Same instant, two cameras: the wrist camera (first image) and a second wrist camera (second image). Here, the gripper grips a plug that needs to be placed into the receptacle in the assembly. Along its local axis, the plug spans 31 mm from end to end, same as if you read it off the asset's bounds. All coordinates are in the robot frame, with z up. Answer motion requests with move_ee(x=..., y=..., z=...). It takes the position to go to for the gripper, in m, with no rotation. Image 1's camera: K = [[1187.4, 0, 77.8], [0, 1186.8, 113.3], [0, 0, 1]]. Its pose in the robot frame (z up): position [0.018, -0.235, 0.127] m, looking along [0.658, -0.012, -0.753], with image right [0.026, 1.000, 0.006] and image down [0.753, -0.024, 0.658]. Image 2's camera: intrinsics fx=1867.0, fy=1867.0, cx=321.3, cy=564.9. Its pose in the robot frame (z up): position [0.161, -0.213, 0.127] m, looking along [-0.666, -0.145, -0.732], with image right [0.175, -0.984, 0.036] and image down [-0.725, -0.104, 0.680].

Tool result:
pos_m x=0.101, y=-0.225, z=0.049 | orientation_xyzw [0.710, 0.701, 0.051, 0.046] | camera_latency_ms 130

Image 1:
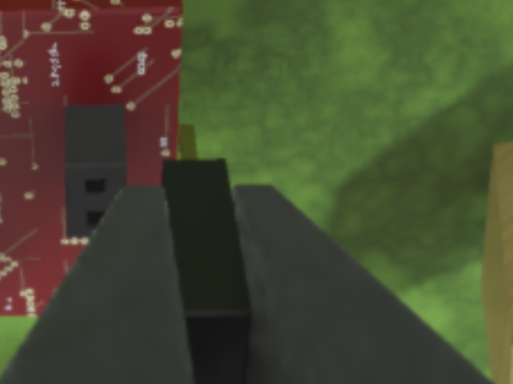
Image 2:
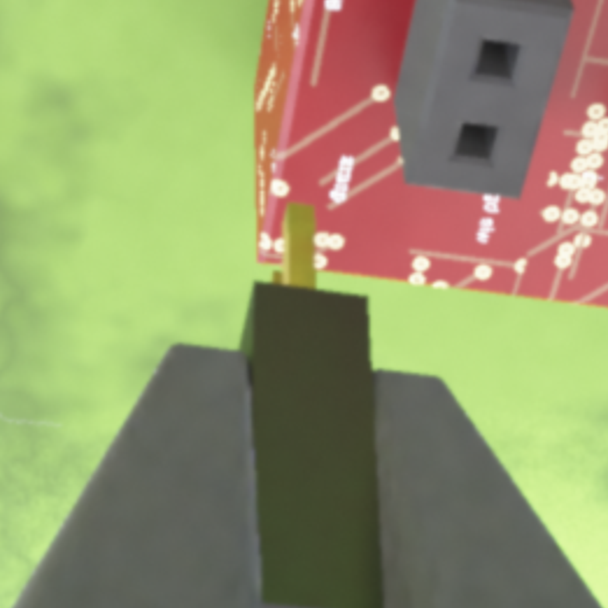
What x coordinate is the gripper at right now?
0.101 m

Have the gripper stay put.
move_ee(x=0.101, y=-0.225, z=0.049)

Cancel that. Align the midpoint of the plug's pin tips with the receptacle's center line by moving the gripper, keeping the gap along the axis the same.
move_ee(x=0.111, y=-0.234, z=0.049)
